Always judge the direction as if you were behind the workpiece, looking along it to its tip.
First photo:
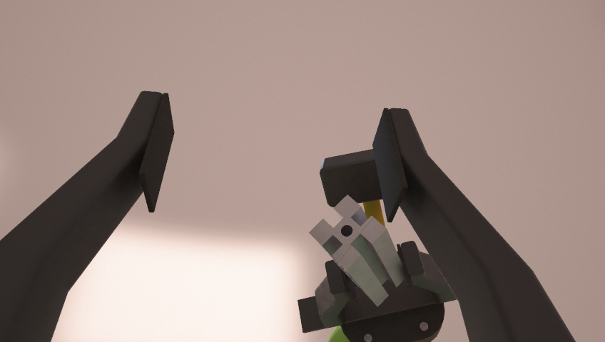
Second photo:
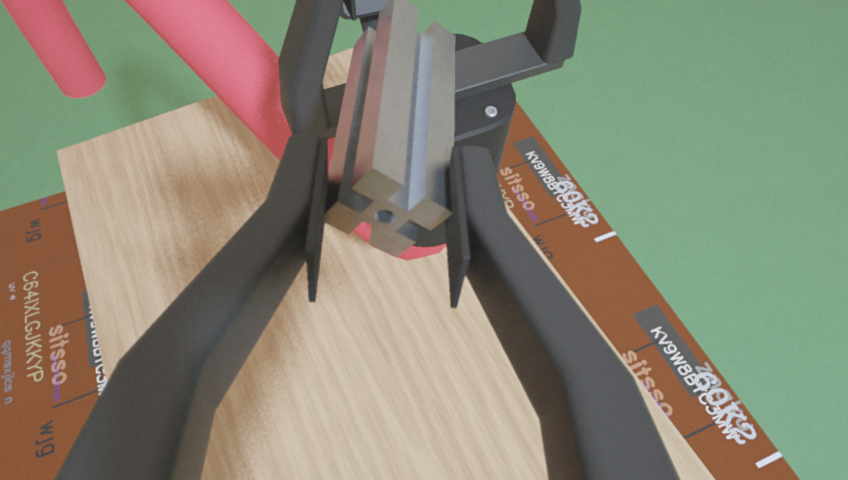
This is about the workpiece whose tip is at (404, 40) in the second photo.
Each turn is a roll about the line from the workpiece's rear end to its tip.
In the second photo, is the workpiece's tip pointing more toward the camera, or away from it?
Away
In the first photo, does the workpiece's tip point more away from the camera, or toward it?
Toward
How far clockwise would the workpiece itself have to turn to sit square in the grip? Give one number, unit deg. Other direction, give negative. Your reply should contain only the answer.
-32
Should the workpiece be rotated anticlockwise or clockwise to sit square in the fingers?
Anticlockwise
